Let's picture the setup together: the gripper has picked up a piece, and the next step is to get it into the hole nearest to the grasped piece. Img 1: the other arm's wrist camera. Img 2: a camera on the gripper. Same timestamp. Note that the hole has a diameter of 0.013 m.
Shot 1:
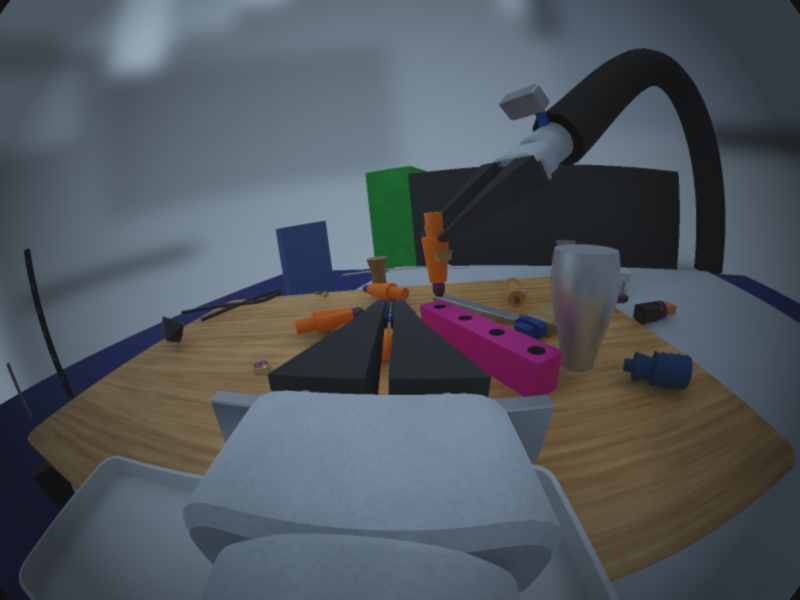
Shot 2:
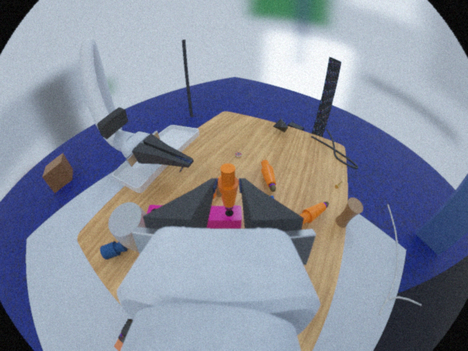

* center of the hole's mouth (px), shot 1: [439, 306]
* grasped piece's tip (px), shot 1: [439, 296]
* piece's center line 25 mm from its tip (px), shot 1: [437, 270]
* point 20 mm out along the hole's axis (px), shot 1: [438, 286]
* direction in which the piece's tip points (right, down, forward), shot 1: [0.10, 0.95, 0.29]
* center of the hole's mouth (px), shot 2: [229, 212]
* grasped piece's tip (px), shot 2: [229, 209]
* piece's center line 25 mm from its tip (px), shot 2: [228, 198]
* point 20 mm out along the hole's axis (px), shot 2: [229, 205]
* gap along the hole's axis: 10.5 mm
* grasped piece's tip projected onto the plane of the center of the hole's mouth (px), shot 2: [229, 212]
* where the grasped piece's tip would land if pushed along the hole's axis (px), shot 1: [439, 306]
